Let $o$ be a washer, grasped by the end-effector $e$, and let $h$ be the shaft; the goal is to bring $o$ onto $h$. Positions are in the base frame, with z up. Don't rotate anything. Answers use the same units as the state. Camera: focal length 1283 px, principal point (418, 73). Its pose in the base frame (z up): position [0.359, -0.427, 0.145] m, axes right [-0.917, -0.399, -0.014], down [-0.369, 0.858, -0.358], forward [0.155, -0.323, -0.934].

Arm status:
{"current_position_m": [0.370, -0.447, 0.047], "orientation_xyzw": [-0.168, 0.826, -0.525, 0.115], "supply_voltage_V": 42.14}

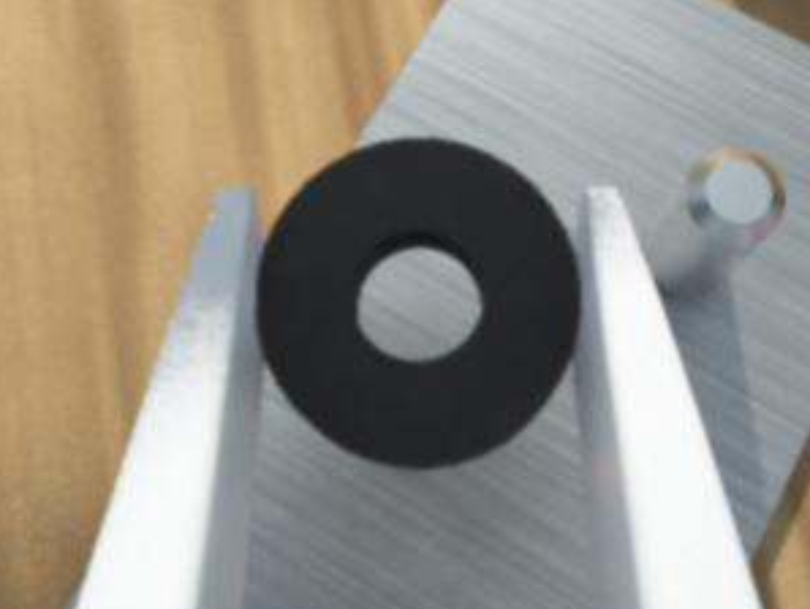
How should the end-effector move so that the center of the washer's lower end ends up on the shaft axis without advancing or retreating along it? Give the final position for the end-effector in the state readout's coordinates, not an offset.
[0.349, -0.471, 0.047]

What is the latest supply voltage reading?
42.14 V
